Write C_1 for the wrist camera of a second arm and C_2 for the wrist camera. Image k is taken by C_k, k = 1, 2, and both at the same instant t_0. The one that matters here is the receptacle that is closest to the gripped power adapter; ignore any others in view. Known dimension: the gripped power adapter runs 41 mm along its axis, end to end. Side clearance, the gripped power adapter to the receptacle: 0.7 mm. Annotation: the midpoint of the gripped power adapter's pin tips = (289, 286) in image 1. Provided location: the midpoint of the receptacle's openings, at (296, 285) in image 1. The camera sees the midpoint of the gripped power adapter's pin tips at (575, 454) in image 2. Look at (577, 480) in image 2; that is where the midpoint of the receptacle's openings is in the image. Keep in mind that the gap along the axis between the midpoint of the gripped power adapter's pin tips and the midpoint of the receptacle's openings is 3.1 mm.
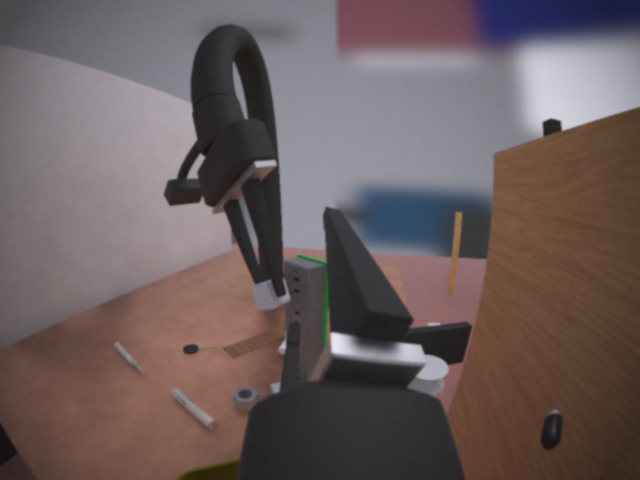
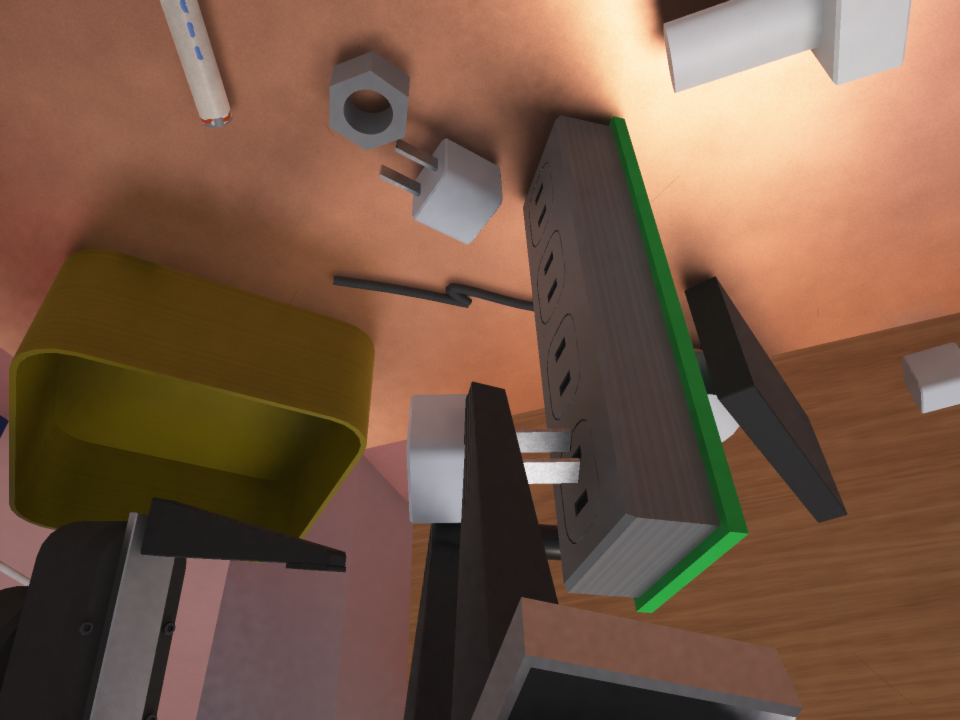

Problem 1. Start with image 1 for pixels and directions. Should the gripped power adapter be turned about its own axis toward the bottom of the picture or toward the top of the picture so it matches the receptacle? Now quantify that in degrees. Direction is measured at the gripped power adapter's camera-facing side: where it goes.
down, 22°
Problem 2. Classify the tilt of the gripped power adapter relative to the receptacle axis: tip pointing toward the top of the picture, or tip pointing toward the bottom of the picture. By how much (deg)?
up, 5°
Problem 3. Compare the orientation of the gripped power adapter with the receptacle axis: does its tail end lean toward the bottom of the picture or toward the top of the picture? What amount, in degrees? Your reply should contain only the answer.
down, 5°
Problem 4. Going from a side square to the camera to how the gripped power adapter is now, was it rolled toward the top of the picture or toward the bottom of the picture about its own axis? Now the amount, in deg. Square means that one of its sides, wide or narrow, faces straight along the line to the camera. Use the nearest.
Unclear from this view: somewhere between 17° up and 12° down. I'd look again from closer, or from another side.
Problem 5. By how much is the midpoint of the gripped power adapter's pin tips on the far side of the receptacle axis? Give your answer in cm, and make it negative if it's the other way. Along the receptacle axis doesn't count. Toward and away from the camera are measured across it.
0.79
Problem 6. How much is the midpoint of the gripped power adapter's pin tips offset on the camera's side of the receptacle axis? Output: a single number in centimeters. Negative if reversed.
-0.79
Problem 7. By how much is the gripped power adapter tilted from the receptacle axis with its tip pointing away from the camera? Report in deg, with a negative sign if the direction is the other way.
12
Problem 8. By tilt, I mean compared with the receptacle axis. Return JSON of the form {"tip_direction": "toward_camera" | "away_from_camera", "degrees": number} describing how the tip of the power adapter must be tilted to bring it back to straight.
{"tip_direction": "toward_camera", "degrees": 12}
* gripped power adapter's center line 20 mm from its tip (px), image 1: (277, 291)
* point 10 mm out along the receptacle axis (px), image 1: (288, 287)
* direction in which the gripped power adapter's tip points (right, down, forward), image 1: [0.57, -0.13, 0.81]
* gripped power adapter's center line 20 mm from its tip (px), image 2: (495, 456)
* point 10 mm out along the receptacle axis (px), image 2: (540, 476)
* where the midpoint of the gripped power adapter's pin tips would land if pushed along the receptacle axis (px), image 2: (587, 456)
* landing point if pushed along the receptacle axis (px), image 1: (292, 285)
